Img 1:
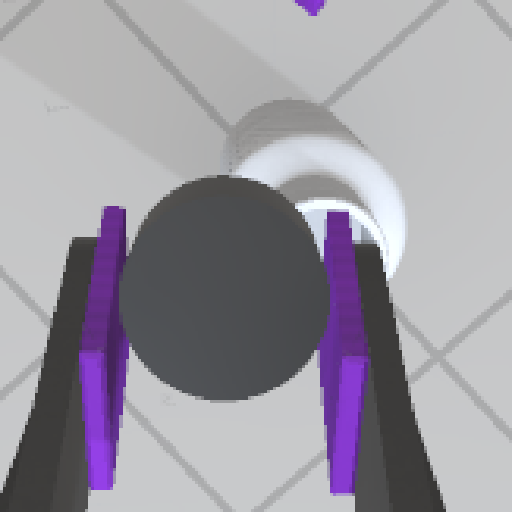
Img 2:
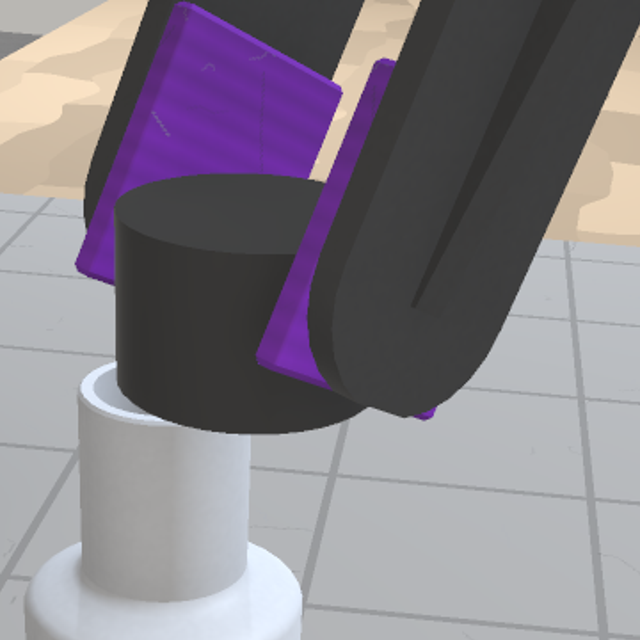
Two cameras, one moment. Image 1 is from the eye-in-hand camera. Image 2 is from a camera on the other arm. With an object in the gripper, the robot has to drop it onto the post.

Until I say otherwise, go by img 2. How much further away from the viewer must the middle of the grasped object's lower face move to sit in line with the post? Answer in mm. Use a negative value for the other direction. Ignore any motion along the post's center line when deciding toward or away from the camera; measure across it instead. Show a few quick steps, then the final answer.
Img 2: leading end at (249, 381), post at (165, 387)
Img 1: leading end at (224, 267), post at (324, 260)
Let g be the gap along the axis, d the offset away from img 2's camera, and s the offset to the right in img 2
s ≈ 7.2 mm
In img 2 it looks 0.6 mm out along the axis: 0.92 g + 0.39 d - 0.01 s = 0.6
In img 1 it looks -3.2 mm out along the axis: 0.23 g + 0.83 d + 0.5 s = -3.2
Solving: g = 4.8 mm, d = -9.5 mm
=> +9.5
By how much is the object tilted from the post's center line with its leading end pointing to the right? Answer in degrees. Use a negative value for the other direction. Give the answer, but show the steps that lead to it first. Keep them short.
Leading end at (249, 381)
10 mm back along its center line: (252, 265)
If it were straight, that would be at (252, 265)
The difference has a component of 0.0 px to the right
At about 12.56 px/mm, that's 0.0 / 12.56 = 0.0 mm
Its tail end leans asin(0.0 / 10) = 0° that way
=> 0
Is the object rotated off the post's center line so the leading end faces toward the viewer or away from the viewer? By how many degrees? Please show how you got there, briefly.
If it were straight, the object would be seen about 67° from end-on
It's seen about 67° from end-on
Its tail end leans 67 - 67 = 0°
=> 0 deg
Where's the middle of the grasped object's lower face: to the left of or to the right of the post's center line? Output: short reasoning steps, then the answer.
Leading end at (249, 381), post at (165, 387)
Gap along the axis ≈ 4.7 mm
Pushed straight on, it lands at (247, 433)
Its miss has a component of 83.0 px to the right
Scale that way ≈ 11.6 px/mm
Offset = 83.0 / 11.6 = 7.2 mm
=> right
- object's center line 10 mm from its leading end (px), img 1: (224, 288)
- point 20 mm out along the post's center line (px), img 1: (341, 303)
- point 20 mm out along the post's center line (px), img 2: (165, 165)
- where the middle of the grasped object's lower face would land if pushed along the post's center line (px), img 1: (224, 258)
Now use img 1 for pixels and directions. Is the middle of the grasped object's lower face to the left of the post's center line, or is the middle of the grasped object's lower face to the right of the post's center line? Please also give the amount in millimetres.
left, 11.9 mm
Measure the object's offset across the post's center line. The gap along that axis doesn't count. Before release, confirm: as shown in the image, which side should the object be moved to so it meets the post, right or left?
Right
